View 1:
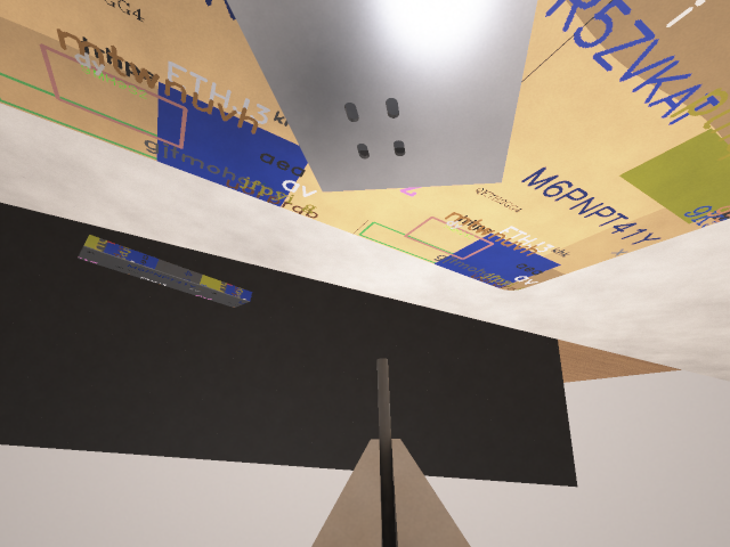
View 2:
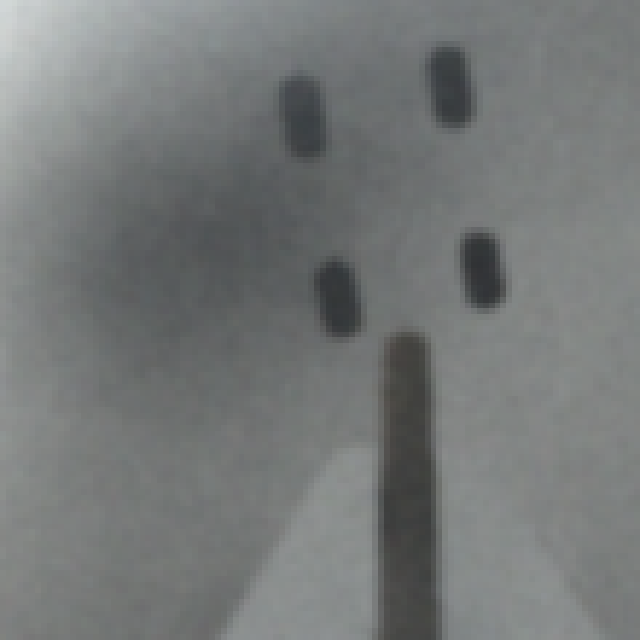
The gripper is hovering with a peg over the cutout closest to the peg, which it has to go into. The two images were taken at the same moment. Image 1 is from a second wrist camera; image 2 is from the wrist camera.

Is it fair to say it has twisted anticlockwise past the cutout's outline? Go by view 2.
No

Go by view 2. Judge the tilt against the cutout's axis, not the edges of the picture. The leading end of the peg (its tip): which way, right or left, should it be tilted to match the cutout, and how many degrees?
Left, 6.7°

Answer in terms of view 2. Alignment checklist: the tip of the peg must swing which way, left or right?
left

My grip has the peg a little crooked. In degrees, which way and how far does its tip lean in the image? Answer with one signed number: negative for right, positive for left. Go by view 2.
-6.7°
